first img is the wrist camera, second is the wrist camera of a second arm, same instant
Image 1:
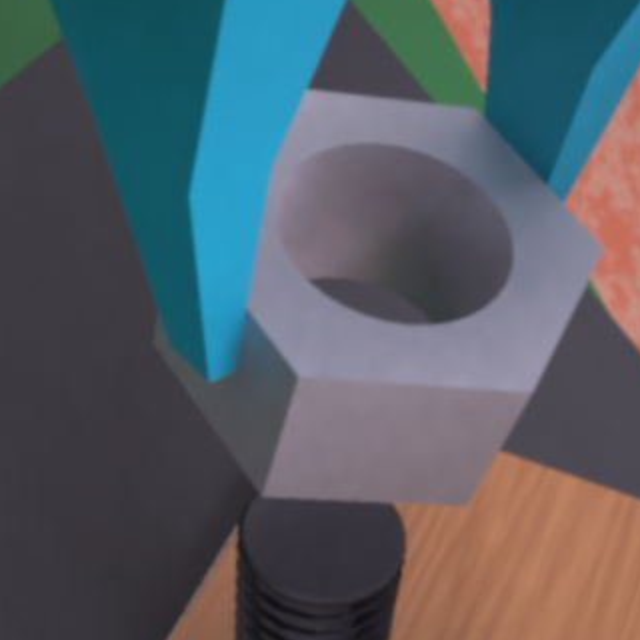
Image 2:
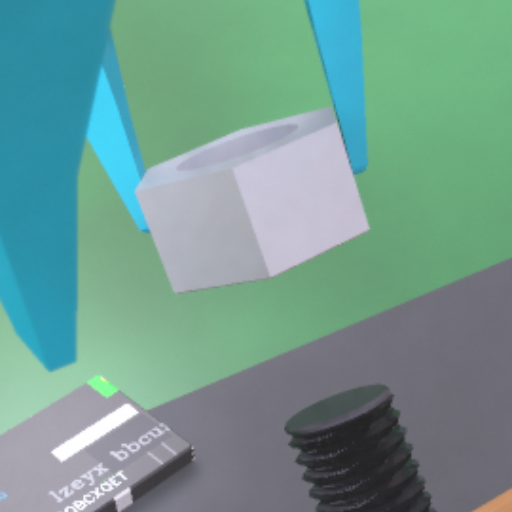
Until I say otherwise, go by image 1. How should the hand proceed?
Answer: Swing the grasped hex nut's tail end 9° to the left and 6° away from the viewer, pivoting on its leading end. Move the grasped hex nut 1.0 mm to the left and 1.8 mm away from the viewer. Then guide it straight on.
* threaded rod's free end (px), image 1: (322,531)
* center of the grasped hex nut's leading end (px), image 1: (349,359)
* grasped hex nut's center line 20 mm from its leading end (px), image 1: (394,232)
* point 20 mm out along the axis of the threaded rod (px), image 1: (333,431)
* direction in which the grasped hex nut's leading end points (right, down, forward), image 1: [-0.19, 0.50, 0.84]
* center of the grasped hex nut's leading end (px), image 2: (271,248)
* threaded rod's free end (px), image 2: (335,405)
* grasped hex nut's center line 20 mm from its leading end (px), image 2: (237,149)
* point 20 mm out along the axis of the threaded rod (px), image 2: (300,314)
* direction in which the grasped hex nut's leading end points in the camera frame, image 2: [0.31, 0.87, 0.39]
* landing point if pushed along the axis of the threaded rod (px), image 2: (333,408)
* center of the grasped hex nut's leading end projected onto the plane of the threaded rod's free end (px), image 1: (328,542)

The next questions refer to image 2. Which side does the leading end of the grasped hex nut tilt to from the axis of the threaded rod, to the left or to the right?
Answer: left

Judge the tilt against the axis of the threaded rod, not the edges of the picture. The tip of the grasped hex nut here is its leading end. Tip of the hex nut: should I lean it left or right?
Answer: Right.
